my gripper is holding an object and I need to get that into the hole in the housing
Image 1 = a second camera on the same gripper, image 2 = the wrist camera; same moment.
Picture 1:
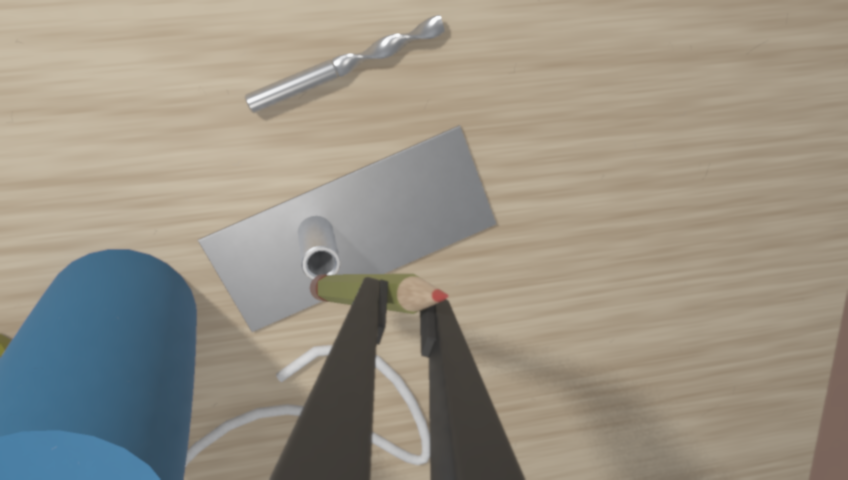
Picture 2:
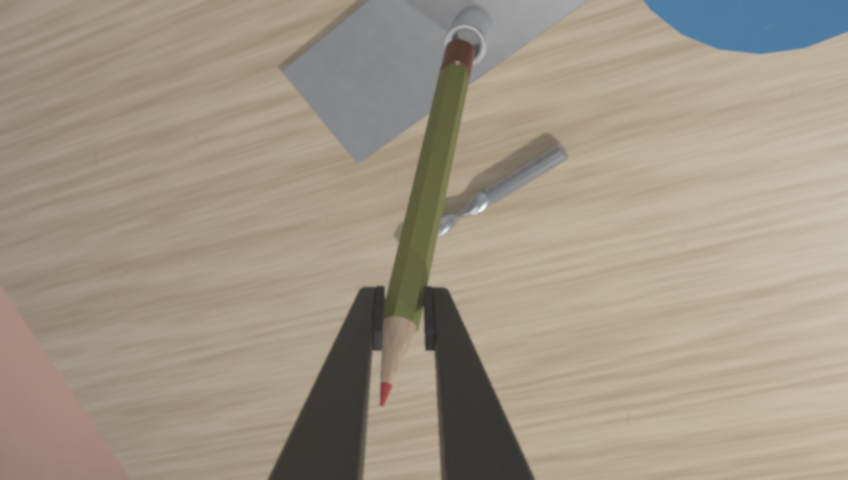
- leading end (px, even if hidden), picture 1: [322, 287]
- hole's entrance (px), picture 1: [321, 264]
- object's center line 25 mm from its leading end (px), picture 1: [340, 288]
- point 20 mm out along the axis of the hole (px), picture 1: [326, 291]
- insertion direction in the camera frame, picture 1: [-0.20, -0.40, 0.90]
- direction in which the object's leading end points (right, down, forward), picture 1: [-0.34, 0.05, 0.94]
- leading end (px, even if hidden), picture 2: [460, 48]
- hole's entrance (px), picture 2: [464, 46]
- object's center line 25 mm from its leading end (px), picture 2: [446, 111]
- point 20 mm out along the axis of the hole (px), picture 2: [457, 63]
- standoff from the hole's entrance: 13.2 mm
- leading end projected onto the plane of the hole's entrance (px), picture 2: [465, 38]
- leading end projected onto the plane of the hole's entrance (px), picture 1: [319, 270]
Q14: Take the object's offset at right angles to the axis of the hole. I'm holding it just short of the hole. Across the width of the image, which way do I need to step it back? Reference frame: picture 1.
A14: To the right.
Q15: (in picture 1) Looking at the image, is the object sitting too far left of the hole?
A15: Yes
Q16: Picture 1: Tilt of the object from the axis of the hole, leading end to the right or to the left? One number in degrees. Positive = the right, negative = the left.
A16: -12
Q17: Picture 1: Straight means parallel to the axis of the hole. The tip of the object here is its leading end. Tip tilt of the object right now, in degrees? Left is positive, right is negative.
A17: +12°
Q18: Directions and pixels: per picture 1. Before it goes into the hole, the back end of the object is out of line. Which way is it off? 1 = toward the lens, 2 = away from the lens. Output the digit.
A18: 1
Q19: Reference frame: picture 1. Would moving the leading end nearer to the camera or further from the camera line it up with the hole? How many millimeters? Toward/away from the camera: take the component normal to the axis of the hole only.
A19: nearer, 2.1 mm
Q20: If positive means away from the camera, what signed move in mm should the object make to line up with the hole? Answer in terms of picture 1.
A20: -2.1 mm
